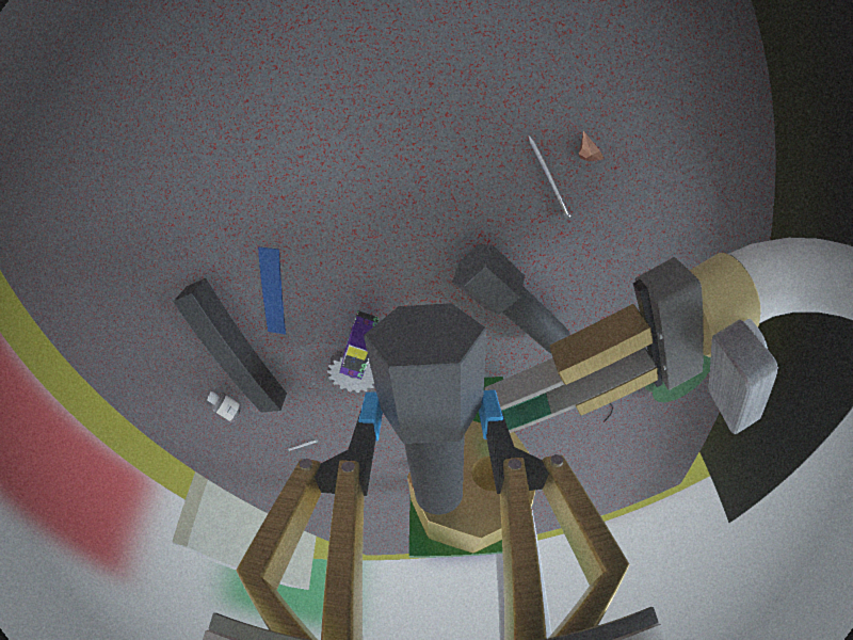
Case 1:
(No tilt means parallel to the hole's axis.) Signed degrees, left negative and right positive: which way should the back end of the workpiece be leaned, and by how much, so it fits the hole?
+4°

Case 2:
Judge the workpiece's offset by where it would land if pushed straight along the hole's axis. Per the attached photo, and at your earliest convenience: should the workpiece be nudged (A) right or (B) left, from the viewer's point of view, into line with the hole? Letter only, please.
A

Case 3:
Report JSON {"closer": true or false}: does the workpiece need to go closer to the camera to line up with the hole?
{"closer": false}

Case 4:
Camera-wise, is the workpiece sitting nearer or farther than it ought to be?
nearer

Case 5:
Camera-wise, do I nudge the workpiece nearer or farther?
farther

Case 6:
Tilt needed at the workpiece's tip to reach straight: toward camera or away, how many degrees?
Away, 5°

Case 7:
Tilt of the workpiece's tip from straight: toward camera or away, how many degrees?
Toward, 5°
